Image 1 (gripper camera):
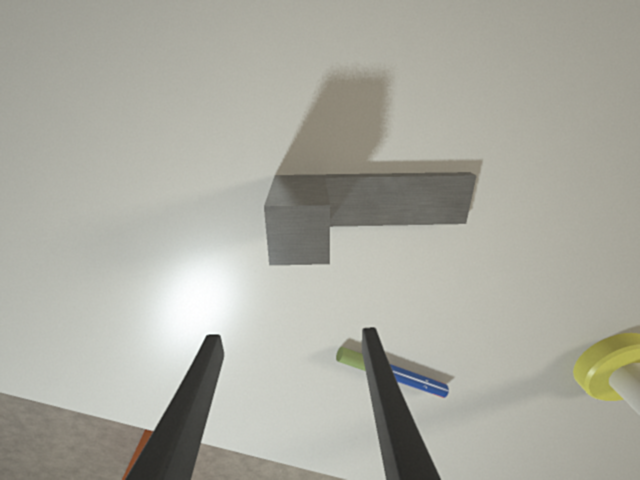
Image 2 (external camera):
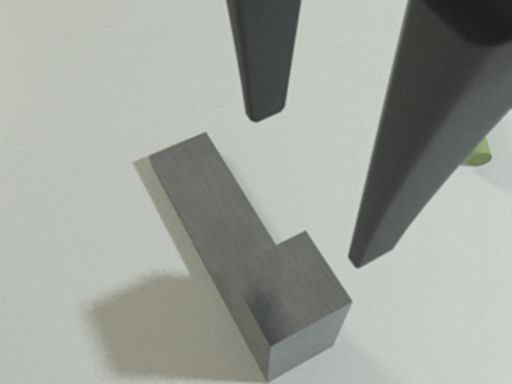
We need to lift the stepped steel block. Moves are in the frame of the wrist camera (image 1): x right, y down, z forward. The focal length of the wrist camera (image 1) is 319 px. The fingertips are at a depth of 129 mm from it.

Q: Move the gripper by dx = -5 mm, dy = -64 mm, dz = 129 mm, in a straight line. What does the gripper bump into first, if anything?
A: Nothing

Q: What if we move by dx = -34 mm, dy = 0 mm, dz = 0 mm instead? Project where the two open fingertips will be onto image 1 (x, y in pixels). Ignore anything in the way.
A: (138, 344) and (278, 338)

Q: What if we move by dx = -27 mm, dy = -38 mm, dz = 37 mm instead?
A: (192, 248) and (300, 244)

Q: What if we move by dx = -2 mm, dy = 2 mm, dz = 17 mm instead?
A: (230, 335) and (352, 330)

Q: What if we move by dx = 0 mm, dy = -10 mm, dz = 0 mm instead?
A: (222, 320) and (361, 314)

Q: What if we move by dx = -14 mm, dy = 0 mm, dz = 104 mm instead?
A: (247, 297) and (324, 294)

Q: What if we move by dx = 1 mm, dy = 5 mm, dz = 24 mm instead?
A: (240, 337) and (357, 332)

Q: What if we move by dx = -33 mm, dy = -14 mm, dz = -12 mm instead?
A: (122, 316) and (277, 309)
